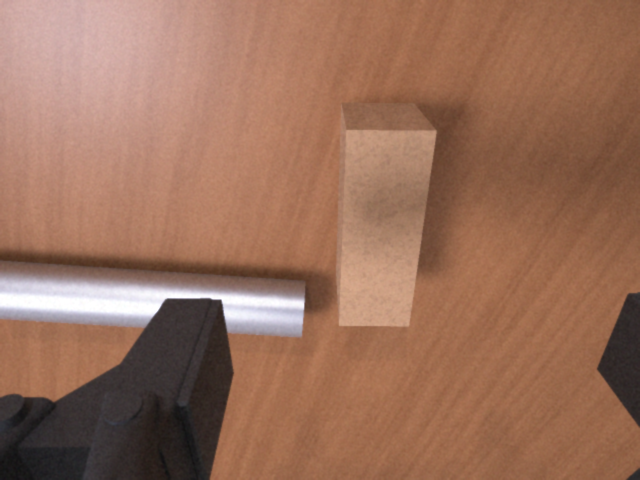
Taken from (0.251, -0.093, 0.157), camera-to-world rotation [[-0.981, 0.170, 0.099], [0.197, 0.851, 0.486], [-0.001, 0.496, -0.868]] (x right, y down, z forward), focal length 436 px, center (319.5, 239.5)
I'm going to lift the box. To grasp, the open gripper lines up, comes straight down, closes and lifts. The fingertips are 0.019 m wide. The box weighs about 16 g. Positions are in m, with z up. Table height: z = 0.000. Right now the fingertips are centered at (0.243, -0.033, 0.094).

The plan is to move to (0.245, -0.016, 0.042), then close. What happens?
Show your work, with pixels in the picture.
Open fingertips: (270, 267) and (503, 263)
Their height above the table: 0.042 m
Way in: clear.
Between the pads: nothing. They close 0.007 m short of it.
Answer: The fingers miss it, and close on air.

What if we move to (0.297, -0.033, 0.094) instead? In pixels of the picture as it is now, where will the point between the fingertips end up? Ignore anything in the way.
(154, 373)

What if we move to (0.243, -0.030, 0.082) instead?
(409, 310)

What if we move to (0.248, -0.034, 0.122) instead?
(423, 477)

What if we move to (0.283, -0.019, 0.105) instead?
(232, 460)

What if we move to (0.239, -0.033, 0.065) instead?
(412, 251)

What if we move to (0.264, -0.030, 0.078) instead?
(317, 312)
